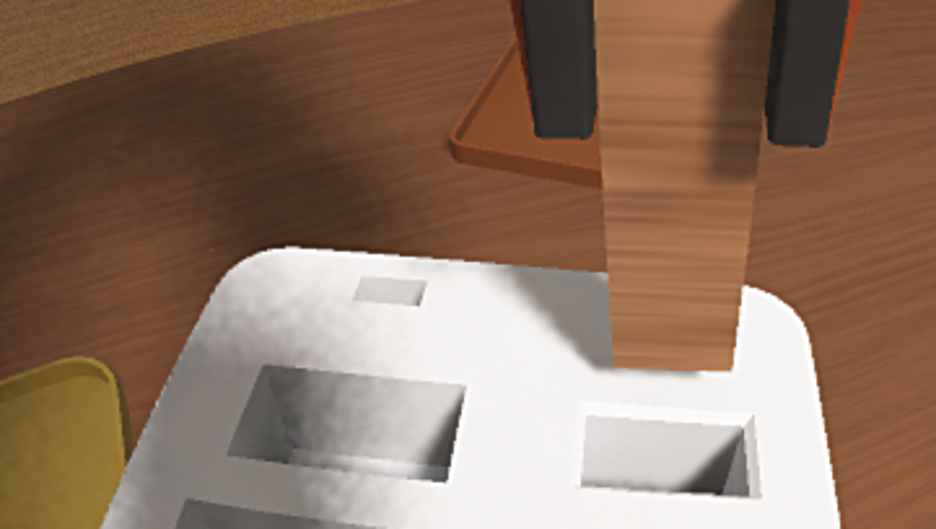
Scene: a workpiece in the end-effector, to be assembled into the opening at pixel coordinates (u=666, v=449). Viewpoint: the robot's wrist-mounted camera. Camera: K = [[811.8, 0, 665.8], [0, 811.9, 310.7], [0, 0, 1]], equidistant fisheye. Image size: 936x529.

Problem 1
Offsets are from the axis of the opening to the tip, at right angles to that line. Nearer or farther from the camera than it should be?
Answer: farther
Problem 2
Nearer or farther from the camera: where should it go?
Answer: nearer
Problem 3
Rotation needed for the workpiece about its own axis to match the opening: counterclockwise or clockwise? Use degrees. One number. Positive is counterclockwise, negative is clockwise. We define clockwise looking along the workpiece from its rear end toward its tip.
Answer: 1.7
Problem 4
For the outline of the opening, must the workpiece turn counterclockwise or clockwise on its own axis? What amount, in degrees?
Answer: counterclockwise, 1.7°
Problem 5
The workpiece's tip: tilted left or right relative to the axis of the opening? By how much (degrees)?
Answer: right, 5.1°
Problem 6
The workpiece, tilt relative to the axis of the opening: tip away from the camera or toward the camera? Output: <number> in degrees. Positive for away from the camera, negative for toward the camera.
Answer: 7.1
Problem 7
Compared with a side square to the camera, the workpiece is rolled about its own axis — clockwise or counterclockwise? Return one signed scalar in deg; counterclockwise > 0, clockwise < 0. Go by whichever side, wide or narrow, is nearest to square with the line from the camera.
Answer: 0.0
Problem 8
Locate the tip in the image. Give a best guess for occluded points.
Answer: (673, 356)
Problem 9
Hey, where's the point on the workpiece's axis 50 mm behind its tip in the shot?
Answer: (682, 75)
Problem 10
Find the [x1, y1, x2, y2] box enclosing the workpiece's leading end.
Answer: [619, 342, 726, 370]
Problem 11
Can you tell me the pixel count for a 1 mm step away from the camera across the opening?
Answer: 5.4
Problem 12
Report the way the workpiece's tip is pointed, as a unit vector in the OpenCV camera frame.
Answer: [-0.01, 0.65, 0.76]
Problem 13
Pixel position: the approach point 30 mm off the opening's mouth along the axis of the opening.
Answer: (696, 300)
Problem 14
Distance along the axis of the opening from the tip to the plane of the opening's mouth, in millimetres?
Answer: 6.4 mm
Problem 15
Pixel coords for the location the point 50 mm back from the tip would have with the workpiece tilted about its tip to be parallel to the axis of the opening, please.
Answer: (728, 55)
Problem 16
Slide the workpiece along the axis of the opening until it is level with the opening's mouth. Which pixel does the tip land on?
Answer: (668, 384)
